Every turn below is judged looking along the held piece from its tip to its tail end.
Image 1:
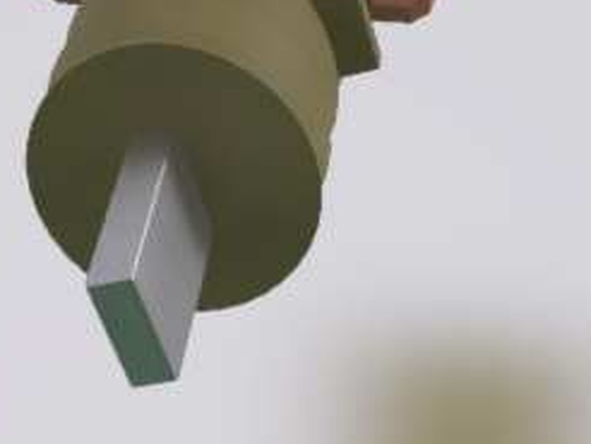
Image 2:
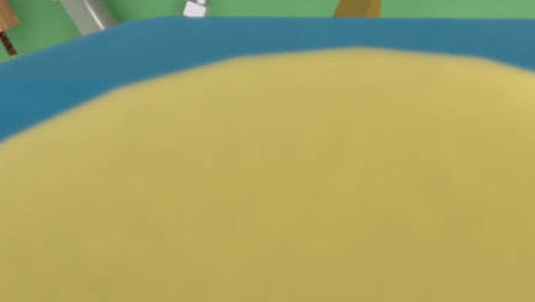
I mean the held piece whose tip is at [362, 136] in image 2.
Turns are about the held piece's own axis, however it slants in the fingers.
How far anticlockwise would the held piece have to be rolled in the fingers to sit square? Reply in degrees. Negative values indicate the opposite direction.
-18
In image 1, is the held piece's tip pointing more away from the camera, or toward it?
Toward
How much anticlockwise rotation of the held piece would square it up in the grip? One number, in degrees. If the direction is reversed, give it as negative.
-18
